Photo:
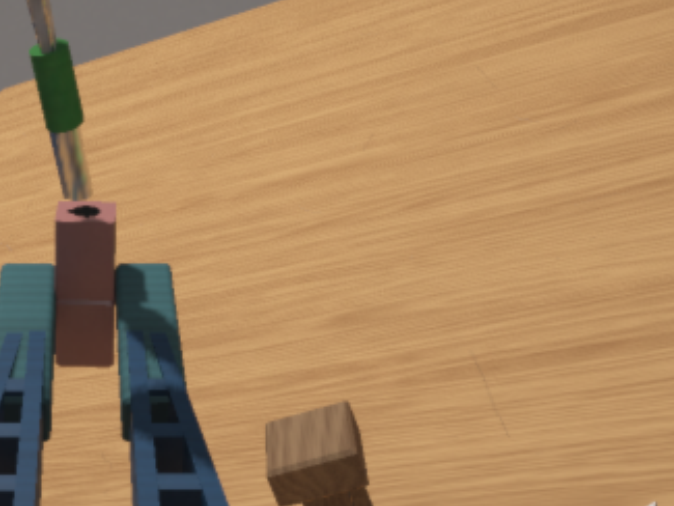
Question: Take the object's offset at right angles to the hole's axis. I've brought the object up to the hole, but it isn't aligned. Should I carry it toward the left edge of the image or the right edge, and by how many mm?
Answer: The right edge, 0.7 mm

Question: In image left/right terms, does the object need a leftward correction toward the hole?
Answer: No

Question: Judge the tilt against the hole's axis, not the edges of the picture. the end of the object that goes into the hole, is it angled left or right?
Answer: right

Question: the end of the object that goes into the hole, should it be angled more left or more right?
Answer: left

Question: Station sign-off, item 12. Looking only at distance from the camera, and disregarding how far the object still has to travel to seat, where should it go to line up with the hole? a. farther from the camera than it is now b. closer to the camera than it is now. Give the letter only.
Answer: a
